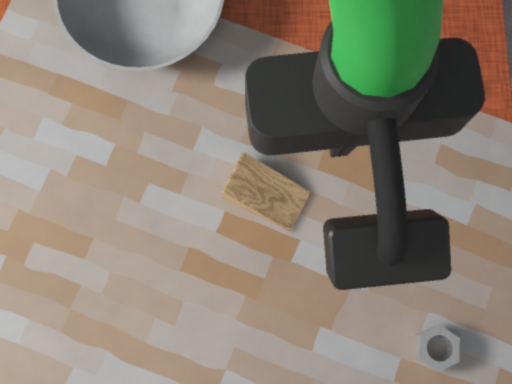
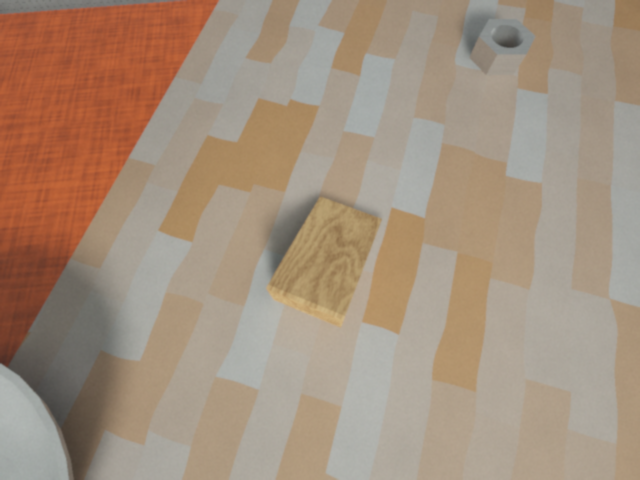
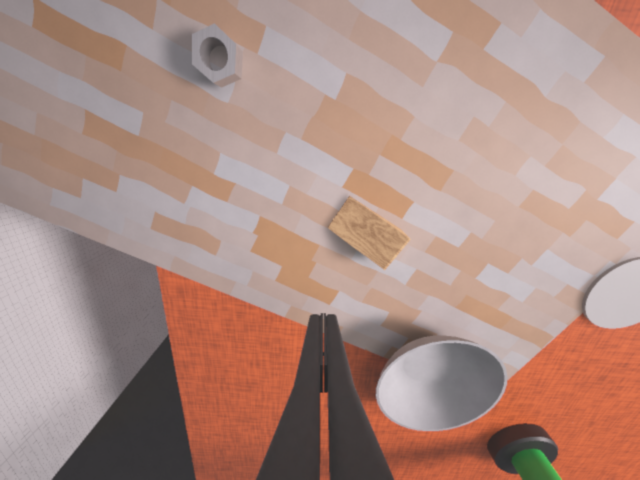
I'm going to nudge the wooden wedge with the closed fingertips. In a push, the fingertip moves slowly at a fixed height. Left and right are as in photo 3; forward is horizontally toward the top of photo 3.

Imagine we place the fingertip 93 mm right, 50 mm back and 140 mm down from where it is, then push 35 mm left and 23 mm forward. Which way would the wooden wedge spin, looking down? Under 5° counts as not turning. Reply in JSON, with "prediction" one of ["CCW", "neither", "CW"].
{"prediction": "CW"}
